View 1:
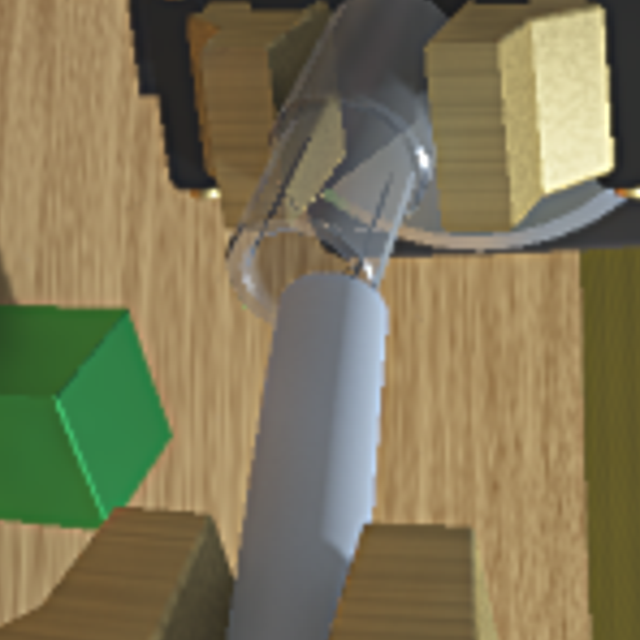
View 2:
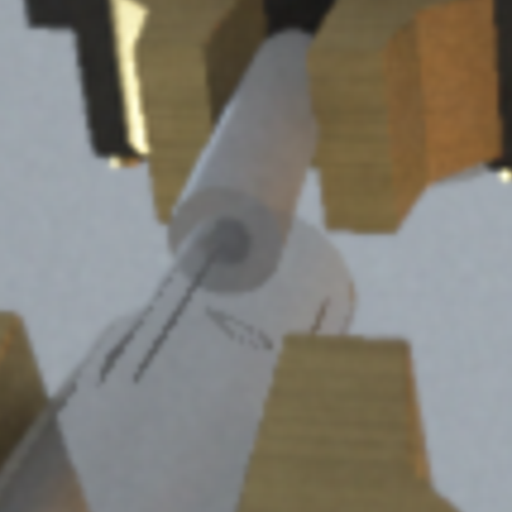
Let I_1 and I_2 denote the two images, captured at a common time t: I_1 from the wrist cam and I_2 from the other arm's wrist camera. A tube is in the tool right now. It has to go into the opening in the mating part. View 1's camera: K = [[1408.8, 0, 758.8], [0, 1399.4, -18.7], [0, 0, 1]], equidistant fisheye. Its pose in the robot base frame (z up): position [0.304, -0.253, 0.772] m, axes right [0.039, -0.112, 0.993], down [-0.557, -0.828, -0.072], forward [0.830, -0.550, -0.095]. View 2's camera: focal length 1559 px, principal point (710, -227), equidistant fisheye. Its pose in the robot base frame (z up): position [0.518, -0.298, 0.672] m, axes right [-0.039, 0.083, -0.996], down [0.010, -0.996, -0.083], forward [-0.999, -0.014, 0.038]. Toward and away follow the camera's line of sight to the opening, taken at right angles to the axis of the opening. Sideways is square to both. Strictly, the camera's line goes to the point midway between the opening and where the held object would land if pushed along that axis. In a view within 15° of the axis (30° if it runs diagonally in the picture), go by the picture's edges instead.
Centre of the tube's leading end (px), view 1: (332, 313)
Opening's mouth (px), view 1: (298, 279)
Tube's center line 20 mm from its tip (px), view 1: (313, 470)
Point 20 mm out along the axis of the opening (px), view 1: (244, 413)
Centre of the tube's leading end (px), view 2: (224, 241)
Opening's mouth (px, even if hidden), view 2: (266, 288)
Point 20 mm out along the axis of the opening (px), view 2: (316, 195)
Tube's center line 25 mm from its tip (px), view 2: (260, 154)
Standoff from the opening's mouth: 6.6 mm
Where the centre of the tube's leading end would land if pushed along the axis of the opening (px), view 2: (204, 273)
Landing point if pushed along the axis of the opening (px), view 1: (347, 271)

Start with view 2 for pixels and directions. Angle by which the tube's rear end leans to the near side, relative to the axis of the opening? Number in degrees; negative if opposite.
-7.3

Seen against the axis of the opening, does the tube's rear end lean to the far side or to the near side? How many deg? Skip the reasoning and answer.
7.3° to the far side

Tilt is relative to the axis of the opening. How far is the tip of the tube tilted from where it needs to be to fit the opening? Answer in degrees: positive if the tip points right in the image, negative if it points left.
+4.2°
